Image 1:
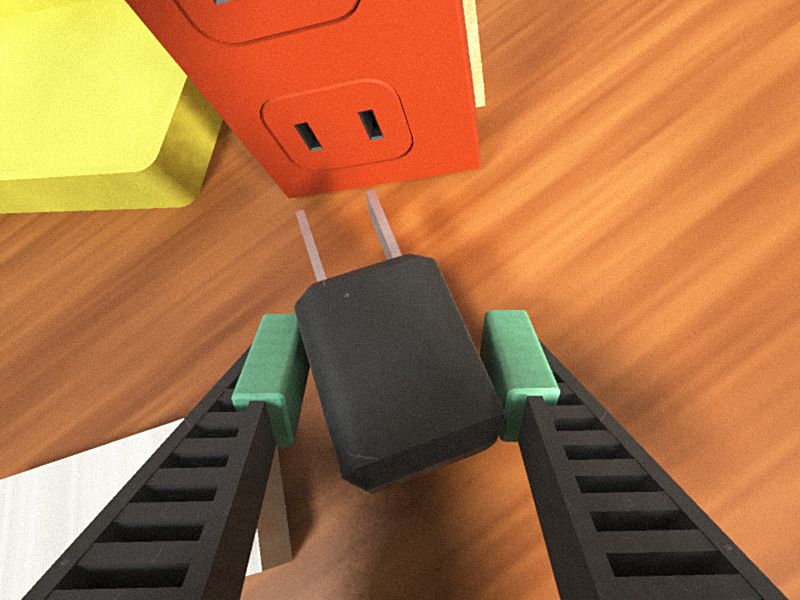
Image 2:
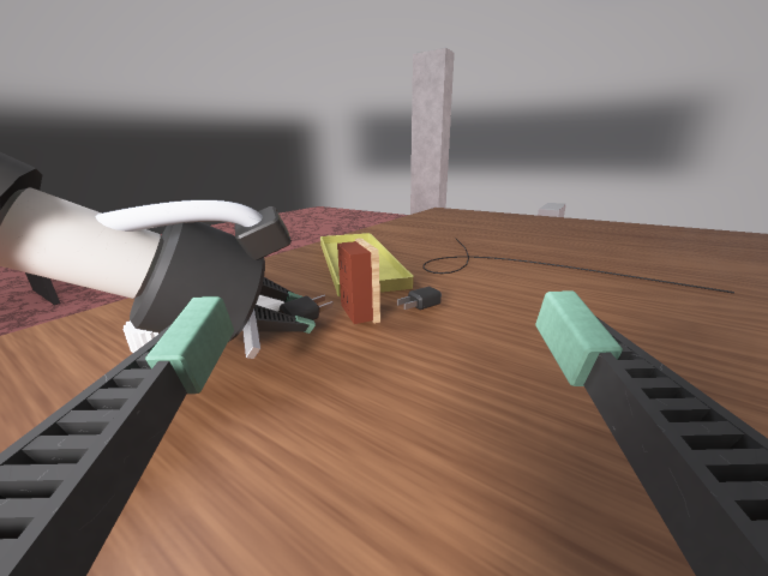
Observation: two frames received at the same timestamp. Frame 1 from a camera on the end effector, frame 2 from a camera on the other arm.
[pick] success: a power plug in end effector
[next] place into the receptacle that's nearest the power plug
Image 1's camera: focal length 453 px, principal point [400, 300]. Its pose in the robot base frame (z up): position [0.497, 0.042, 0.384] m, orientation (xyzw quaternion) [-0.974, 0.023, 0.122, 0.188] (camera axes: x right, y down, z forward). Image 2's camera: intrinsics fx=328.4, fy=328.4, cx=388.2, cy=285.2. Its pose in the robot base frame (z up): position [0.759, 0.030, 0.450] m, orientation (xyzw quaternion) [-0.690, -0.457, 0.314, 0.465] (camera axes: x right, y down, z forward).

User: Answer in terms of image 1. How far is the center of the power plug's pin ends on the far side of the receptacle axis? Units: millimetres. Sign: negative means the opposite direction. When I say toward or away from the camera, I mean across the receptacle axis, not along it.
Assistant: 1
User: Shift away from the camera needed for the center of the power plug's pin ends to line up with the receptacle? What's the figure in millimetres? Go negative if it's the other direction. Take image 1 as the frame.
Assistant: -1
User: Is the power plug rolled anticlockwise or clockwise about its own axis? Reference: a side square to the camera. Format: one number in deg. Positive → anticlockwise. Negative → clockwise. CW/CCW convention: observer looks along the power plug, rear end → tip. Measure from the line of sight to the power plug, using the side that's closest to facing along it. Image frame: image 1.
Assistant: -5.0
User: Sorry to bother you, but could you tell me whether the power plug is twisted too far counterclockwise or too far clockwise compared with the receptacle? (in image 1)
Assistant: Clockwise
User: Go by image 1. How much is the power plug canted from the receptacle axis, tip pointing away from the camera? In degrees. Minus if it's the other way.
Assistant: 7.2
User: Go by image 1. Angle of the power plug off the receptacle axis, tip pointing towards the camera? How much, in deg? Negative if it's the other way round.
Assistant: -7.2
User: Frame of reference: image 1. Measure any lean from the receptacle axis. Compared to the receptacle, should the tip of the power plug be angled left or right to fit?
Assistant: Right.
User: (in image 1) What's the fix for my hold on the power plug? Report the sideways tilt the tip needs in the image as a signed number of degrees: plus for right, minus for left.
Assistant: 18.9°
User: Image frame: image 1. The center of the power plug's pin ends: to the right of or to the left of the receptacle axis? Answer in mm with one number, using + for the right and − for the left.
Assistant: 0
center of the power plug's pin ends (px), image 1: [336, 209]
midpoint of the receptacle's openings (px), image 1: [339, 131]
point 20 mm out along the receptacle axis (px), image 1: [333, 222]
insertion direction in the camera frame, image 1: [0.00, -0.93, 0.37]
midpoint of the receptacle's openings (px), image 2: [345, 296]
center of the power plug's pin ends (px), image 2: [328, 300]
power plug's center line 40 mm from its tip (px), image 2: [290, 314]
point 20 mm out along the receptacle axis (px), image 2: [325, 300]
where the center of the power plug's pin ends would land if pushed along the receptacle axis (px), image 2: [345, 298]
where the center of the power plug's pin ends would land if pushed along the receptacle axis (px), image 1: [341, 136]
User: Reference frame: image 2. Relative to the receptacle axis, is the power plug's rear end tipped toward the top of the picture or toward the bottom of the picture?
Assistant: down
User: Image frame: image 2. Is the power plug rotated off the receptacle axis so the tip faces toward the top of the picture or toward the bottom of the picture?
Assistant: up
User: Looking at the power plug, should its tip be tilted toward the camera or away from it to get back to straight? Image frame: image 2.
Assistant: toward
